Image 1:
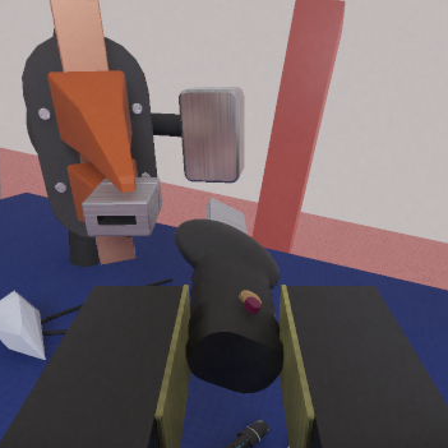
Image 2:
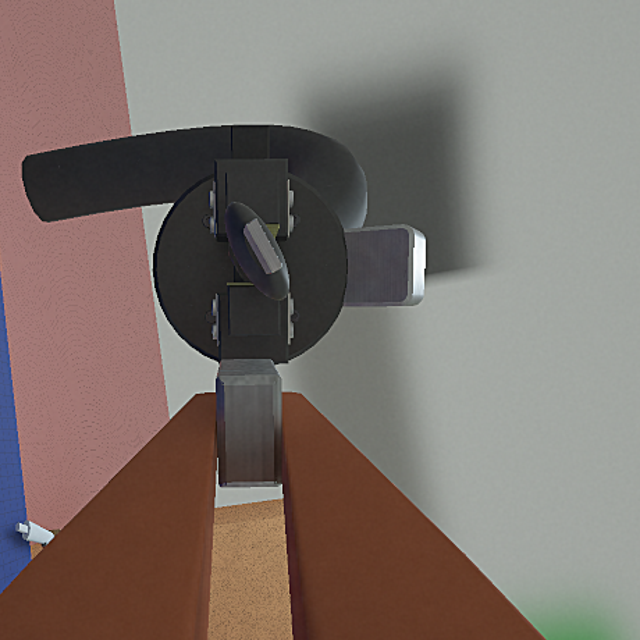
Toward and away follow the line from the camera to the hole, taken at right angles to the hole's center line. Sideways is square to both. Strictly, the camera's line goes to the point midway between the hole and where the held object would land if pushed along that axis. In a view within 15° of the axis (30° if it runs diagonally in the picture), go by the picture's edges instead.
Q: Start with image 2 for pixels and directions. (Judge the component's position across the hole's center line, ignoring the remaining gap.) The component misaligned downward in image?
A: No
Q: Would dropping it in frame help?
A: Yes
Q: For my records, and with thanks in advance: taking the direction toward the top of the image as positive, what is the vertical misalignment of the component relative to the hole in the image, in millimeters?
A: +30 mm
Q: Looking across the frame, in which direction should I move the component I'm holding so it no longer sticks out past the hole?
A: To the left.
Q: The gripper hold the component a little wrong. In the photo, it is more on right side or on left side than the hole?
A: Right side
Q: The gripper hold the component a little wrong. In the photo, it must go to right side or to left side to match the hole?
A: Left side
